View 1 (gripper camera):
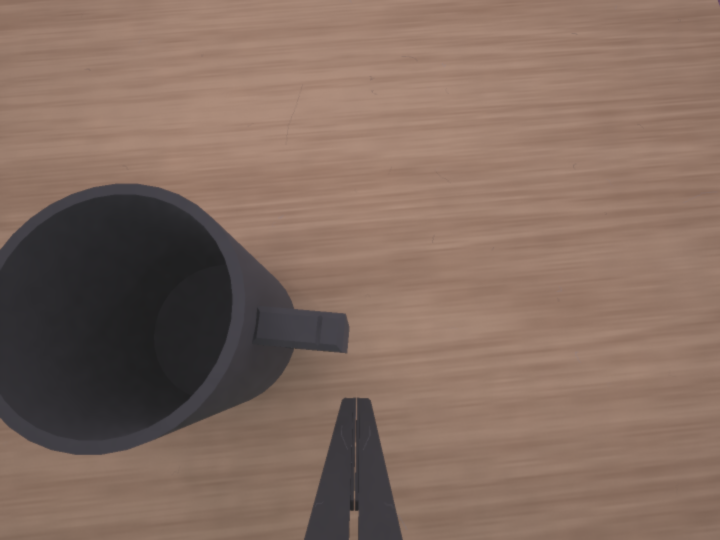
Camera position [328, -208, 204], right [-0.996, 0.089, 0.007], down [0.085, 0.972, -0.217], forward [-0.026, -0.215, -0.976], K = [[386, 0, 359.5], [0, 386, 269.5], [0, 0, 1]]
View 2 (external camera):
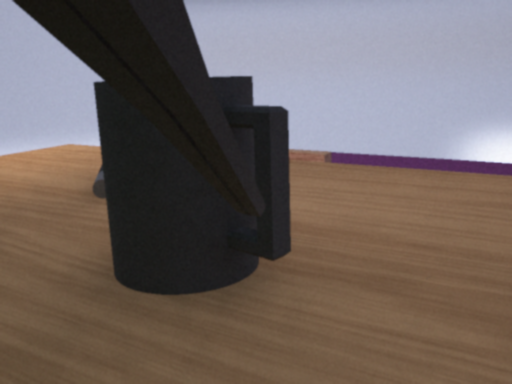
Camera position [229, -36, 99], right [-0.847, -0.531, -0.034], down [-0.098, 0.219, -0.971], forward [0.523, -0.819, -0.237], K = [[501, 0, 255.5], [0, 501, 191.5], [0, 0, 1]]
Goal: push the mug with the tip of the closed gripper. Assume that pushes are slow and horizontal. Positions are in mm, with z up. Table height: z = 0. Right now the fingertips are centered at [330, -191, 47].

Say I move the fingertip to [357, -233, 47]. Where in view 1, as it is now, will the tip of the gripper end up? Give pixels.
[280, 299]

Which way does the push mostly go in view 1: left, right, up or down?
up

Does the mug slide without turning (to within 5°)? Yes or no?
No

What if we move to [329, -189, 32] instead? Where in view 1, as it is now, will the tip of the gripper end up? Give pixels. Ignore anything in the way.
[358, 400]

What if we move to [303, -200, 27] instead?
[413, 369]

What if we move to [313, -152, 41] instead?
[408, 501]
